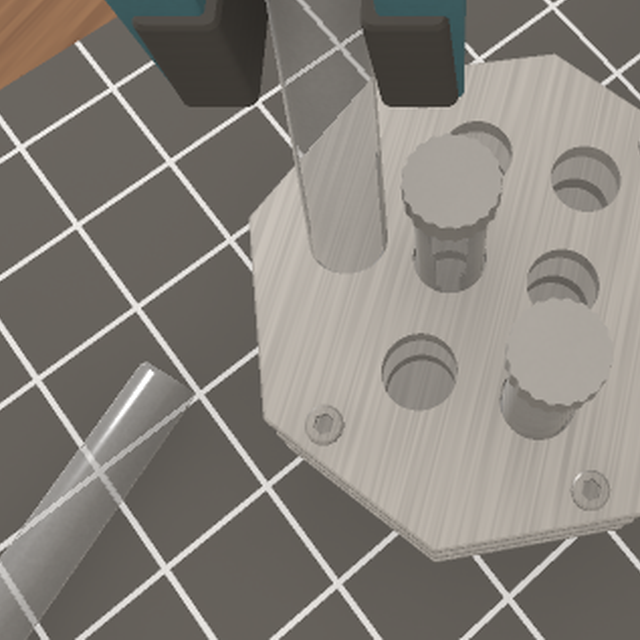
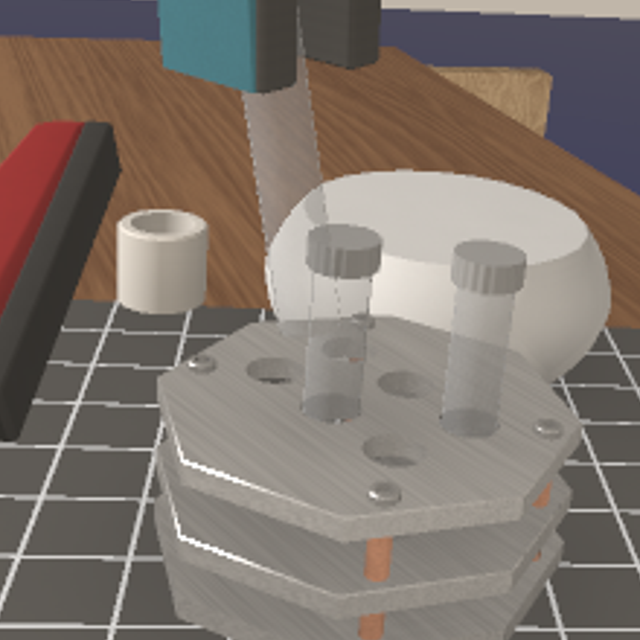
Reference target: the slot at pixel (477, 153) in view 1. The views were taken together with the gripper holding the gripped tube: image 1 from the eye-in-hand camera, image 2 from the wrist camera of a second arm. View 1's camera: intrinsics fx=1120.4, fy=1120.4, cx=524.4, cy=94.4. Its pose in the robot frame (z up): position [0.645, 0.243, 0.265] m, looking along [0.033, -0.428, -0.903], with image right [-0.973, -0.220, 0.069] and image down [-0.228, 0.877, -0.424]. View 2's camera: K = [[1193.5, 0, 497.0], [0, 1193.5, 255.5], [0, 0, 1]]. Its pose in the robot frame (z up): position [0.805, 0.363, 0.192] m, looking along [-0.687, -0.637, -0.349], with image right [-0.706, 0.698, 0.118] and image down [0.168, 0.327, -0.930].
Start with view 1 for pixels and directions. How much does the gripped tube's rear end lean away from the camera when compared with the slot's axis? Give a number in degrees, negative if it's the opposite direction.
15
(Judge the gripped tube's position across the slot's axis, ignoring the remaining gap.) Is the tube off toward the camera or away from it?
toward
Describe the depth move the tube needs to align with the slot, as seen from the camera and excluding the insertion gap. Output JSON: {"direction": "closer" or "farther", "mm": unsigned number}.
{"direction": "farther", "mm": 24.4}
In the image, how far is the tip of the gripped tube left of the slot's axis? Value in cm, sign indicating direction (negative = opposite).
2.27
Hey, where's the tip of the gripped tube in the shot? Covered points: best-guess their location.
x=349, y=243
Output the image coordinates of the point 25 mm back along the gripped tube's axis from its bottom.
x=336, y=147
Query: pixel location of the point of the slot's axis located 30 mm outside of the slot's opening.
x=483, y=84
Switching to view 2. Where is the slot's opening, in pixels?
x=275, y=370
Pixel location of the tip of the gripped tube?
x=311, y=329
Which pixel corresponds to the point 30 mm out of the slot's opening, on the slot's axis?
x=282, y=246
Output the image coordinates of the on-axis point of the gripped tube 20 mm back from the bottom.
x=296, y=229
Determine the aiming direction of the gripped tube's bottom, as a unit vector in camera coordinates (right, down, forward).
[0.10, 0.97, 0.23]
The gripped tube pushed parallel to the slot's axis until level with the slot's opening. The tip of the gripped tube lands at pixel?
x=303, y=444
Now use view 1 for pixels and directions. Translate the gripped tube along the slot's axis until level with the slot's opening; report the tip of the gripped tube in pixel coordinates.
x=359, y=286
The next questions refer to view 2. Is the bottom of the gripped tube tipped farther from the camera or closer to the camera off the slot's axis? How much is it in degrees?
9 degrees closer
